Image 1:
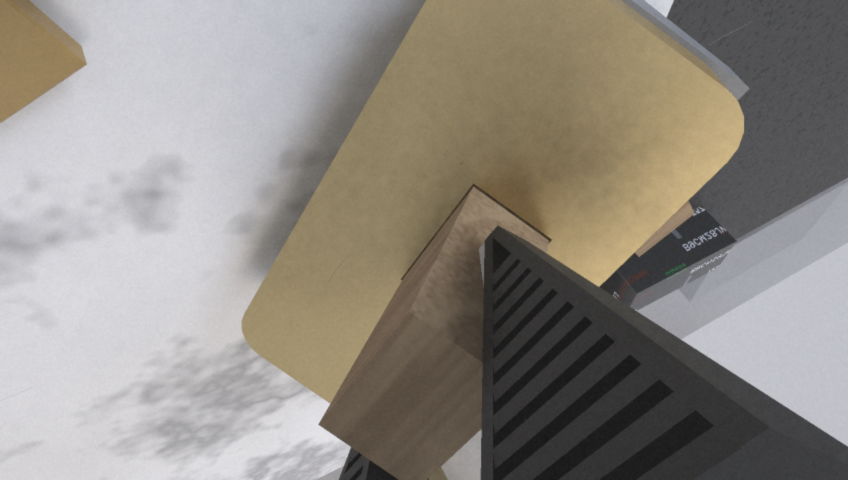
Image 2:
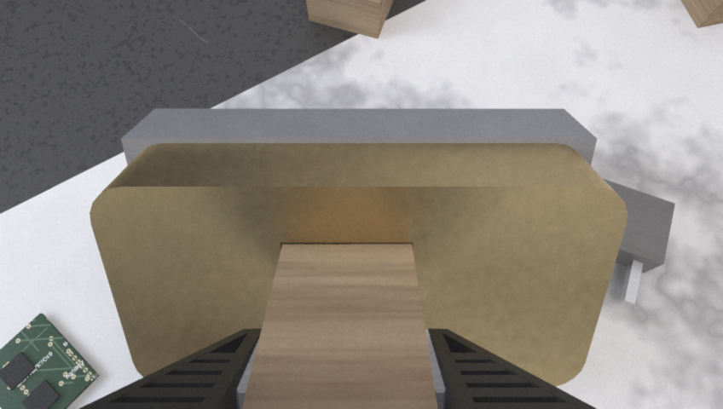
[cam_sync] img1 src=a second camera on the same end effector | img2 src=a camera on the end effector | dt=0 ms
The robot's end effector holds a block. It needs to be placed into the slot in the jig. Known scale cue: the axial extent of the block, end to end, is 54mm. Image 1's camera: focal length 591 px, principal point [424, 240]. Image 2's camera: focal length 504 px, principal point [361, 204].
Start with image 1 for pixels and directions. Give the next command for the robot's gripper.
It's lined up and straight, so push it straight in.
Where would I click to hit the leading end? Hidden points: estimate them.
[471, 261]
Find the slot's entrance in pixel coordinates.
[472, 260]
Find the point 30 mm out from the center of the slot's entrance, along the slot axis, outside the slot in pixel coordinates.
[445, 328]
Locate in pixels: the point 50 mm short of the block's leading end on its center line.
[418, 393]
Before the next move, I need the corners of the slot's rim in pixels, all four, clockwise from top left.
[473, 183], [552, 239], [471, 328], [400, 279]
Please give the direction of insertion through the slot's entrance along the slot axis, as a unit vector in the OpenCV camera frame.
[0.26, -0.44, 0.86]
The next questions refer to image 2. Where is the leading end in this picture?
[347, 278]
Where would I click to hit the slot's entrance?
[347, 278]
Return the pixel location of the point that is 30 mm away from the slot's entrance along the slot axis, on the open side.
[343, 362]
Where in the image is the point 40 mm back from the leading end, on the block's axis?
[343, 400]
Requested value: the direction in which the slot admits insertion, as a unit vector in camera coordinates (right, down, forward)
[0.00, -0.48, 0.88]
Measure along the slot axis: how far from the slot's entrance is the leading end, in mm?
0.2 mm
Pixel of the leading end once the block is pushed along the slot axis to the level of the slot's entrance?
[347, 278]
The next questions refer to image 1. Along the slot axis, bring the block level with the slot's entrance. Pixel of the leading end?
[471, 261]
